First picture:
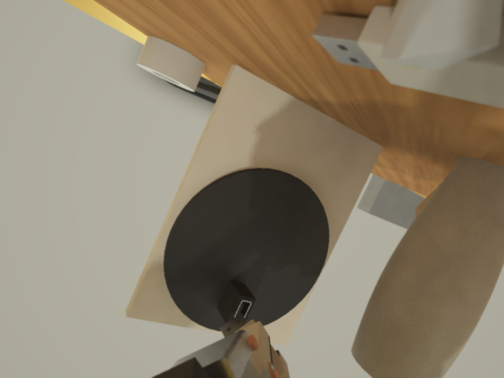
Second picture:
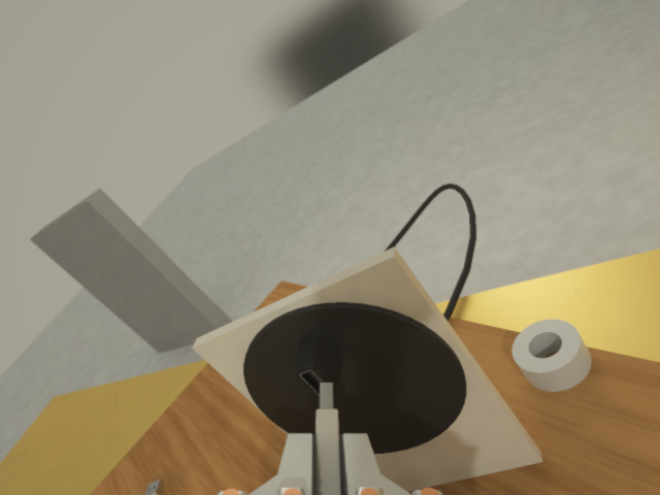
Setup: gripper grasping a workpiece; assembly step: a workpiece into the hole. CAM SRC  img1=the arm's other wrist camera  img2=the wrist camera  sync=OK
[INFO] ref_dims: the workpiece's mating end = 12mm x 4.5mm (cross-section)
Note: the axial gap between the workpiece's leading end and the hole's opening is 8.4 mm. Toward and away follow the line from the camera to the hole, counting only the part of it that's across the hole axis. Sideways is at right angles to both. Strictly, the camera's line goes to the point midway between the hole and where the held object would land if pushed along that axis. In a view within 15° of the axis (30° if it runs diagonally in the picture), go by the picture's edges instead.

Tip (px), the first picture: [232, 323]
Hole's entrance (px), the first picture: [241, 312]
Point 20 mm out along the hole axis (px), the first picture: [257, 338]
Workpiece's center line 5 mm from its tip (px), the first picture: [235, 328]
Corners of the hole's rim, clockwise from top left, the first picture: [242, 300], [251, 302], [240, 324], [232, 323]
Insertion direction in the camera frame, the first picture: [-0.37, -0.27, 0.89]
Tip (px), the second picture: [325, 393]
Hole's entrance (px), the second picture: [315, 382]
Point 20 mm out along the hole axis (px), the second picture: [306, 430]
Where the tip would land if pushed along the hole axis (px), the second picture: [329, 374]
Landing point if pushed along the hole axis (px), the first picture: [227, 313]
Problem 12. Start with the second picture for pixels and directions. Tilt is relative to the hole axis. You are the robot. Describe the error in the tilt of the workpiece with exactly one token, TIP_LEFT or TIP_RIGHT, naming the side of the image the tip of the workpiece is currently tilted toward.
TIP_LEFT
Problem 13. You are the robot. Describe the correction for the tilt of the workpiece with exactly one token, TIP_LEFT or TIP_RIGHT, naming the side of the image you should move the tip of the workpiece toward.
TIP_RIGHT
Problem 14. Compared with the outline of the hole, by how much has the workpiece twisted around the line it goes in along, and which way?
Clockwise, 37°.
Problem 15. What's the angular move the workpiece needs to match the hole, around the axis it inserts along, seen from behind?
37 degrees counterclockwise
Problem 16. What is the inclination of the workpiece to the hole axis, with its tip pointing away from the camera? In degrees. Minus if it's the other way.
-1
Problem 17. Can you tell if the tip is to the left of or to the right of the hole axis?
Right
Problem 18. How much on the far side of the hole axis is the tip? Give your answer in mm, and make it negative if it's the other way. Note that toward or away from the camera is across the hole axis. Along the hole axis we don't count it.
-6.3
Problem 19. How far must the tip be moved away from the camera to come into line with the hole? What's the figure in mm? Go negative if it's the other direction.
6.3
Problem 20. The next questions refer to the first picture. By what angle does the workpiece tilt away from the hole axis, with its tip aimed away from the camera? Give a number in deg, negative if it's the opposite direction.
9
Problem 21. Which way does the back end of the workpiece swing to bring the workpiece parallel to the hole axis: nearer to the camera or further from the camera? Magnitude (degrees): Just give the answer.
Further, 9 degrees
